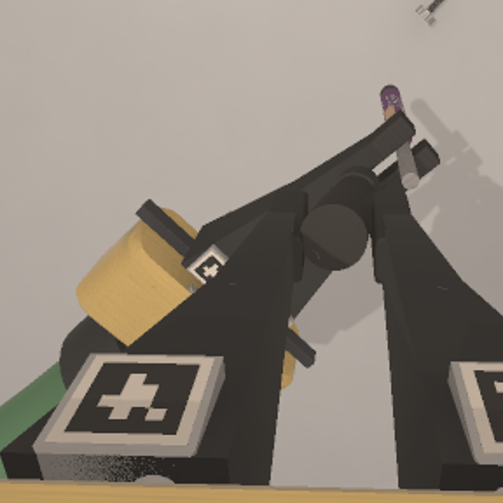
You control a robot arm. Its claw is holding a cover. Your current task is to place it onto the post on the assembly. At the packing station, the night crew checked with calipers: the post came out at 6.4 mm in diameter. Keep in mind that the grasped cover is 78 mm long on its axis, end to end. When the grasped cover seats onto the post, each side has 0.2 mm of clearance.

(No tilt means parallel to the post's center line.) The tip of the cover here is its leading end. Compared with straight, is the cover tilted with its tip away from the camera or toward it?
It's tilted with its tip away from the camera.
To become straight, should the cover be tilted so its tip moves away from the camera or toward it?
It should be tilted so its tip moves toward the camera.
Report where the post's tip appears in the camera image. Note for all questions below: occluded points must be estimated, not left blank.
(410, 181)
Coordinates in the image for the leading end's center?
(358, 188)
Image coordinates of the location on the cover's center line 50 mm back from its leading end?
(344, 214)
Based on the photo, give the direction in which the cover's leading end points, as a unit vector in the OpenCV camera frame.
[0.12, -0.27, 0.95]
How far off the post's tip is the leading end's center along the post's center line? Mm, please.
1.9 mm
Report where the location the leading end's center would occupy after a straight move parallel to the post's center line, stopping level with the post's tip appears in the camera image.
(358, 186)
